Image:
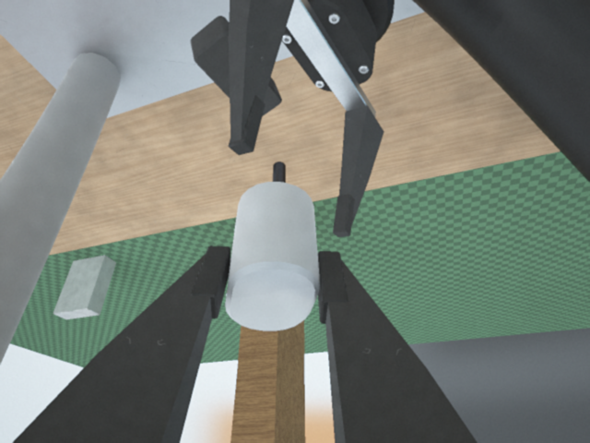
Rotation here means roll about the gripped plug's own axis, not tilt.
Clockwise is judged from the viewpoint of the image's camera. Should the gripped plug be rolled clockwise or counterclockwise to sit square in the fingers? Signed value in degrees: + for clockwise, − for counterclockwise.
-9
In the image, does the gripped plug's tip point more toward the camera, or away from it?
Away
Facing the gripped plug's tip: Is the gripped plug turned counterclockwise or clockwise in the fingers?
Counterclockwise
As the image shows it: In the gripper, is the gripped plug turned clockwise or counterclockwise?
Clockwise
